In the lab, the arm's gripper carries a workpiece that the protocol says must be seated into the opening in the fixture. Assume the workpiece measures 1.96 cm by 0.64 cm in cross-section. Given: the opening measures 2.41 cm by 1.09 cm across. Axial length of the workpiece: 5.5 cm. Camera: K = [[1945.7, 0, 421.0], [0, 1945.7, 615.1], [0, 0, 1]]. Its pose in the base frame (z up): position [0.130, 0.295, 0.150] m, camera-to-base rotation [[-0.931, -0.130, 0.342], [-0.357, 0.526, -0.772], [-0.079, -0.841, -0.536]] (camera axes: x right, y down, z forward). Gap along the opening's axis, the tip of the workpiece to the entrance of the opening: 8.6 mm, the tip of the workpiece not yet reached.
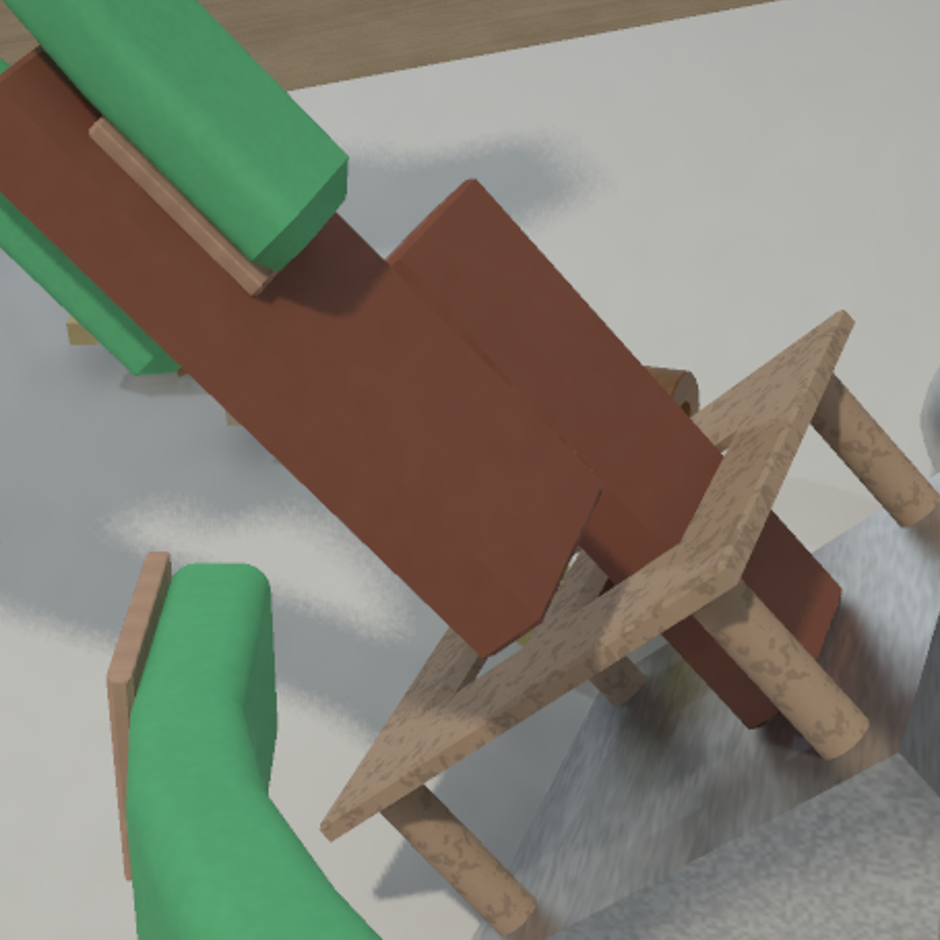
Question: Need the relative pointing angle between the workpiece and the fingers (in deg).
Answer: 0°
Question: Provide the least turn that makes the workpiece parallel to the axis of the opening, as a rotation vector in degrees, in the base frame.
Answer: [3, 0, -2]
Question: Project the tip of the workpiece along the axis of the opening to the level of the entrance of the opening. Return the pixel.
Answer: [621, 649]
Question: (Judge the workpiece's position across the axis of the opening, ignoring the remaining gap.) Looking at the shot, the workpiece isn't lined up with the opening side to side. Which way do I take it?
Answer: Left
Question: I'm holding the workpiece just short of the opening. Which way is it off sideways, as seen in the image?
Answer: Right.
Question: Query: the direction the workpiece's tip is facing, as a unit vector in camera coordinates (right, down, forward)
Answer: [0.70, 0.68, 0.22]
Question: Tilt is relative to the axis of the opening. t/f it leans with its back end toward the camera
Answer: true
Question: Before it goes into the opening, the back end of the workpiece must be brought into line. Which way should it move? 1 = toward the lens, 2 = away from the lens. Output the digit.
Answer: 2
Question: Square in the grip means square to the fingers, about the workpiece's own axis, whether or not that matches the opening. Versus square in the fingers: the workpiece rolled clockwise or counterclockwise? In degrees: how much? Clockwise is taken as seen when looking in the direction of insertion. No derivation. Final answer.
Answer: 0°
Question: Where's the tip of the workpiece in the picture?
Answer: [549, 571]
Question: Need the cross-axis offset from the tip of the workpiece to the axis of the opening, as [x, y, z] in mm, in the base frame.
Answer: [19.9, -30.5, -17.7]
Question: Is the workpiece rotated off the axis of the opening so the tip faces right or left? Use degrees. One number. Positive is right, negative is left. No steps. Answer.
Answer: +2
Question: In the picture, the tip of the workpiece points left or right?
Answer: right
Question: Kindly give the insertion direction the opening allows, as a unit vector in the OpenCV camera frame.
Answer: [0.68, 0.71, 0.17]
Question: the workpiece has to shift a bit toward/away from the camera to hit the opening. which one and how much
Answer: away, 40 mm
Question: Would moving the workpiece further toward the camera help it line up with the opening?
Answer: No
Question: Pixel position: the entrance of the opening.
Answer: [518, 605]
